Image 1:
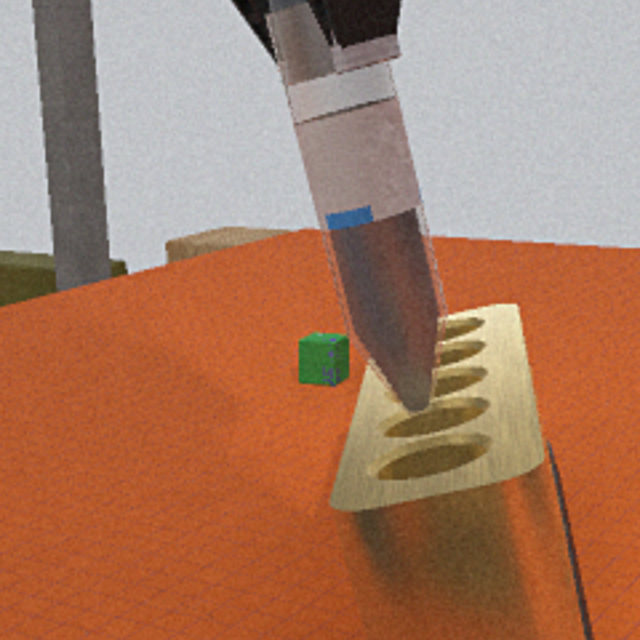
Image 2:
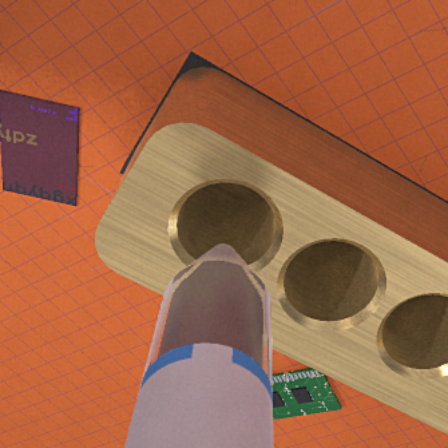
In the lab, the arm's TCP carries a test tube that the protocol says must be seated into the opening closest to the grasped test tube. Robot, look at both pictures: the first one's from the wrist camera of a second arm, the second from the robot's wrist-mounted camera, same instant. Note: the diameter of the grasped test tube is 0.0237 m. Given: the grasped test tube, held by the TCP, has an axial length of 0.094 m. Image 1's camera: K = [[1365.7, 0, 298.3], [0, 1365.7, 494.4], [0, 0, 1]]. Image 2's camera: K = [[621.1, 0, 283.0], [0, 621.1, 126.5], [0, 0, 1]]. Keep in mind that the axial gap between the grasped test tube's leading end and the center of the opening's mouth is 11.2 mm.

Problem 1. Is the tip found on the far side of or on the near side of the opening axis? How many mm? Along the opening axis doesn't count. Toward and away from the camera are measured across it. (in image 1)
0 mm
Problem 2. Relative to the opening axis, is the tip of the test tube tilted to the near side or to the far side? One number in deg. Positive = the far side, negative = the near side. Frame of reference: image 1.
0
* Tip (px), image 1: (418, 411)
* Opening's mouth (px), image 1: (429, 455)
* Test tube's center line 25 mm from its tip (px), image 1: (394, 309)
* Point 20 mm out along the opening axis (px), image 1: (410, 376)
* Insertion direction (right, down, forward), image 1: [0.25, 0.92, 0.29]
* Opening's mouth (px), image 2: (225, 231)
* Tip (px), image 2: (223, 253)
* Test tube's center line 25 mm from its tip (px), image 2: (215, 317)
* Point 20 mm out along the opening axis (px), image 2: (220, 274)
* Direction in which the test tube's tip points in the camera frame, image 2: [-0.03, -0.35, 0.94]
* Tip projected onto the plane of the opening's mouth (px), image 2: (225, 231)
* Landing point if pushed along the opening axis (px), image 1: (429, 455)
